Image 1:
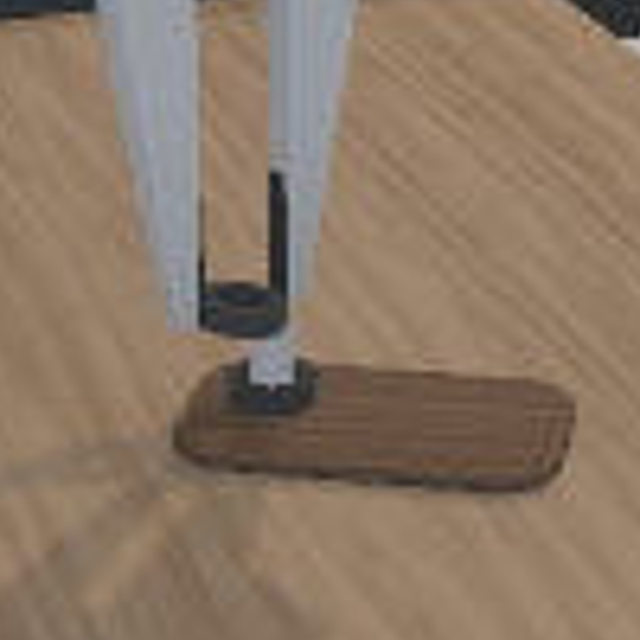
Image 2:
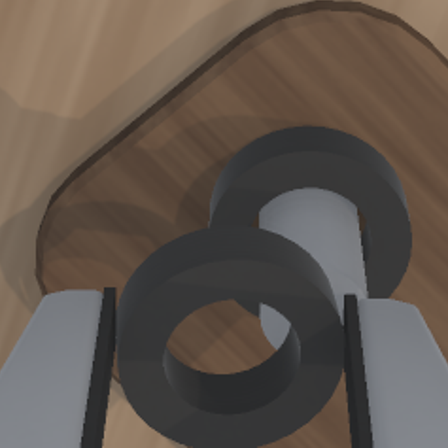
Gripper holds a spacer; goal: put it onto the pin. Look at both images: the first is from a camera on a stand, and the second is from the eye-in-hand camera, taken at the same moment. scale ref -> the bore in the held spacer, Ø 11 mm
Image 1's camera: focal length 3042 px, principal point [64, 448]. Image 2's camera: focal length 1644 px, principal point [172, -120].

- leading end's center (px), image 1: [239, 322]
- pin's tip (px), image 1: [271, 319]
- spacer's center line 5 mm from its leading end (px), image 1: [242, 298]
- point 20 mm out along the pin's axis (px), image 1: [270, 225]
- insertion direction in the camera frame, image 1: [0.04, 0.90, 0.43]
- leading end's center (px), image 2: [225, 318]
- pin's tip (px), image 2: [315, 316]
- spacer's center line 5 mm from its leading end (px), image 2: [232, 356]
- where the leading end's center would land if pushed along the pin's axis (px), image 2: [225, 310]
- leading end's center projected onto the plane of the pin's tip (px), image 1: [239, 328]
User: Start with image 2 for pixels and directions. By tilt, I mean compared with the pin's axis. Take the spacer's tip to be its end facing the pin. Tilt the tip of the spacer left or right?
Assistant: Right
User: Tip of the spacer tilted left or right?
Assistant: Left
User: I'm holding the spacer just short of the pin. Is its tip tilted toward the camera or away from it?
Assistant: Toward the camera.
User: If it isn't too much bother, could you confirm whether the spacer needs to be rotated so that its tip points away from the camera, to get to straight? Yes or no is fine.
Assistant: Yes
